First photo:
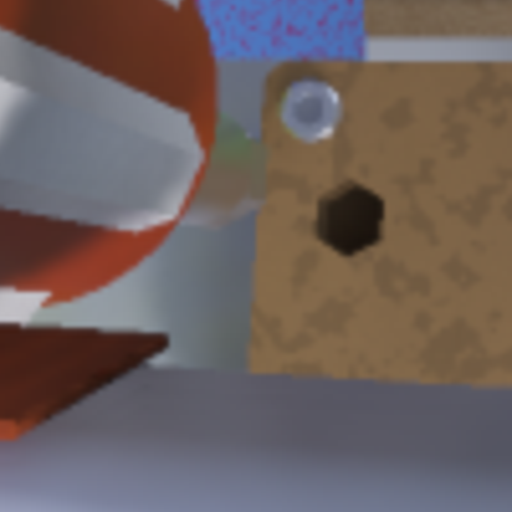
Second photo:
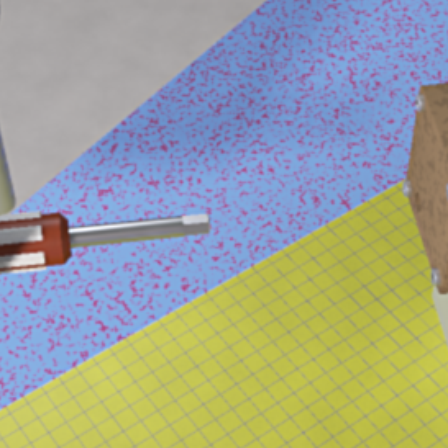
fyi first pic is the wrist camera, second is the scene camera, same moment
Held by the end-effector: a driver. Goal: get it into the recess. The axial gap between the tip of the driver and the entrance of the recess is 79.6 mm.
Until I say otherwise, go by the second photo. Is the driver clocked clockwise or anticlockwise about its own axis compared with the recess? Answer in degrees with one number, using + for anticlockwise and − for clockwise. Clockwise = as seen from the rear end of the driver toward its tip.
0
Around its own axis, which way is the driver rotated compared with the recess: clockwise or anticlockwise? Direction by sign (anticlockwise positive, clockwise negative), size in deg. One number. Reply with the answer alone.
0
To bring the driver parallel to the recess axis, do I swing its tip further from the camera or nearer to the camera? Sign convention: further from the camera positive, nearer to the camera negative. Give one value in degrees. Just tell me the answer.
0
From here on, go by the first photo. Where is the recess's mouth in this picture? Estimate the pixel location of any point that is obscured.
(349, 218)
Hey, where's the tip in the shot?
(221, 174)
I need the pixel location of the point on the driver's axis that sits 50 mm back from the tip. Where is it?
(47, 111)
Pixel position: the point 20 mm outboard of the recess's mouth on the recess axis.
(325, 210)
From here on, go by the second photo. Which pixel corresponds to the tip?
(209, 223)
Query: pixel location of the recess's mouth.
(417, 202)
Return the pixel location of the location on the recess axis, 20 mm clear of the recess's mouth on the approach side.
(365, 207)
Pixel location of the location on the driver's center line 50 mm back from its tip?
(77, 236)
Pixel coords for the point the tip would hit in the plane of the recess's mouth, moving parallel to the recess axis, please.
(417, 202)
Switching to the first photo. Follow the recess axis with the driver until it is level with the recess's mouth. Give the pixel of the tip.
(349, 218)
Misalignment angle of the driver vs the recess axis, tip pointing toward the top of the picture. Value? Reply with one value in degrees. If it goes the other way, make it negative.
0
